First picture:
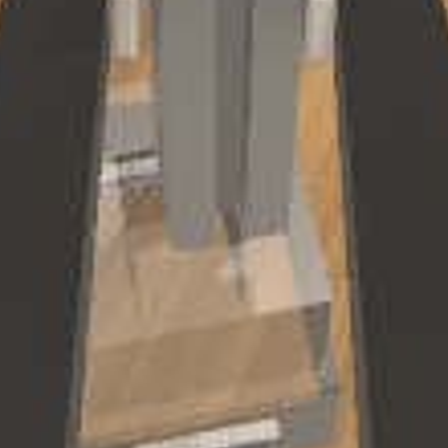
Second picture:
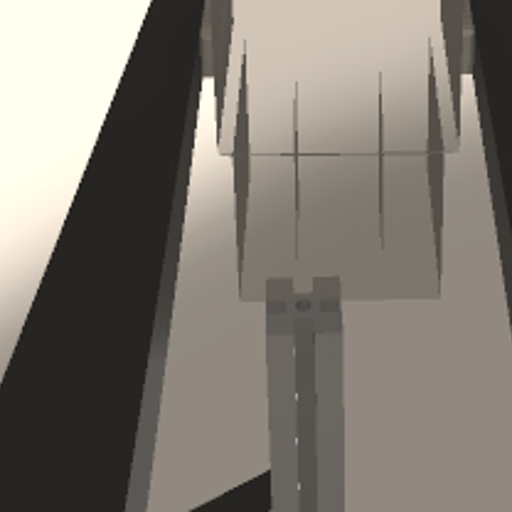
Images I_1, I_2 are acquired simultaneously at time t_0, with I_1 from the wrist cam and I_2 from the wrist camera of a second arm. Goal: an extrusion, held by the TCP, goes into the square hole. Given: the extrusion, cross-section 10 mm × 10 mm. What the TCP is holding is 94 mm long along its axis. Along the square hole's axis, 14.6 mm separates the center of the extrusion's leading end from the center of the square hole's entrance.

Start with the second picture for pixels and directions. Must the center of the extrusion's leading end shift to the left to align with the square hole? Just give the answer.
No

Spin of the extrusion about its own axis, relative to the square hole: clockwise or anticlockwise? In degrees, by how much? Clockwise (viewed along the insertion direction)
2° clockwise

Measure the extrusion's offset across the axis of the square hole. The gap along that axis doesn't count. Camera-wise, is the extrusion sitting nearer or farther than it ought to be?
farther

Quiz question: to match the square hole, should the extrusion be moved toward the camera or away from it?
Toward it

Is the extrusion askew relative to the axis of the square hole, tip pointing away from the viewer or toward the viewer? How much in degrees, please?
0°
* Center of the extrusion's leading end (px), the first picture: (220, 185)
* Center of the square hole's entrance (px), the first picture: (178, 198)
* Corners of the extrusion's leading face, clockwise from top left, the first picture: (154, 139), (266, 121), (287, 233), (172, 252)
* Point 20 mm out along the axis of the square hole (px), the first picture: (176, 115)
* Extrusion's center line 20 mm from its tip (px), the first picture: (220, 95)
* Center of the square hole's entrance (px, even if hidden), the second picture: (339, 230)
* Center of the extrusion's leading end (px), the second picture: (303, 305)
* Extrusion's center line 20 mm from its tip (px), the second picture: (306, 418)
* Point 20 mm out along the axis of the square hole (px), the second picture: (340, 352)
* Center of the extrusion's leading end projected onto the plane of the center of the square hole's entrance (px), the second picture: (301, 215)
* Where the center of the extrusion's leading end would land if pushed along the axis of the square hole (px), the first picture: (219, 243)
